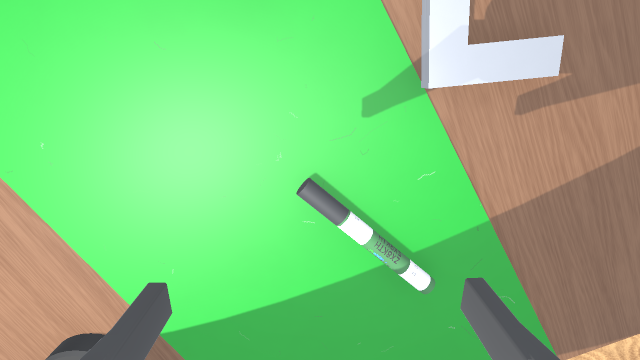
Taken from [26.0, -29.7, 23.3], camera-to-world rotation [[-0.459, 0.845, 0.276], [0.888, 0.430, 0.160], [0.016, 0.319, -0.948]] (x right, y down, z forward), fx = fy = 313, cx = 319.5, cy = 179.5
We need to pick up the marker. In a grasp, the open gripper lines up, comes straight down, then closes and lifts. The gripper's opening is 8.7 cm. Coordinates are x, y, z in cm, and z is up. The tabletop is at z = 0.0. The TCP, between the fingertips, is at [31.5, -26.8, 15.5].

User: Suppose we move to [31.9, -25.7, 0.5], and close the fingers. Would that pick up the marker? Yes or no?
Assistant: No

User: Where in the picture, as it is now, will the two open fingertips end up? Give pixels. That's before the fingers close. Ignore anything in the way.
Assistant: [268, 173] and [382, 172]

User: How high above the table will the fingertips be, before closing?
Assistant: 0.5 cm
